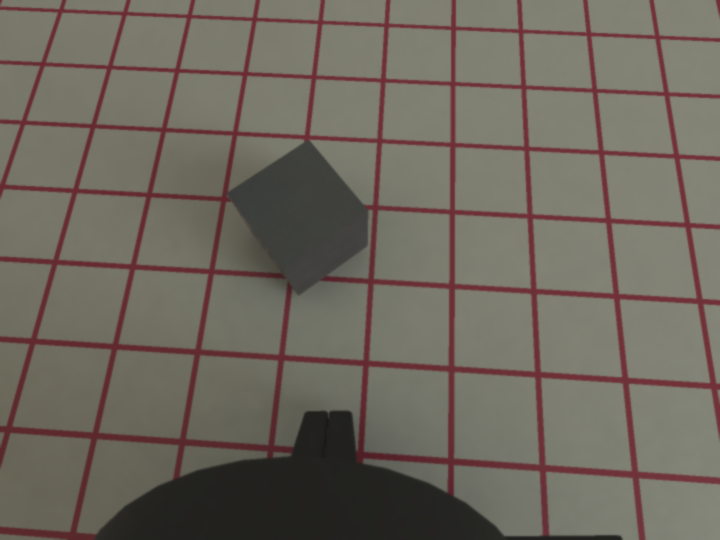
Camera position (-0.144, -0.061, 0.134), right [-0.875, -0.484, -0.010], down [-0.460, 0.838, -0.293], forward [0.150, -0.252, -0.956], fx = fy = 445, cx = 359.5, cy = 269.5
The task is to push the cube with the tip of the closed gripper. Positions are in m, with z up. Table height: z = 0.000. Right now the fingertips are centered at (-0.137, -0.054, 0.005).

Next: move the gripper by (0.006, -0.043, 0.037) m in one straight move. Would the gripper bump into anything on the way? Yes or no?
No

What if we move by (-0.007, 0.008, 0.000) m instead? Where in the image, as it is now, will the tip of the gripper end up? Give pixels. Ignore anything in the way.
(334, 454)
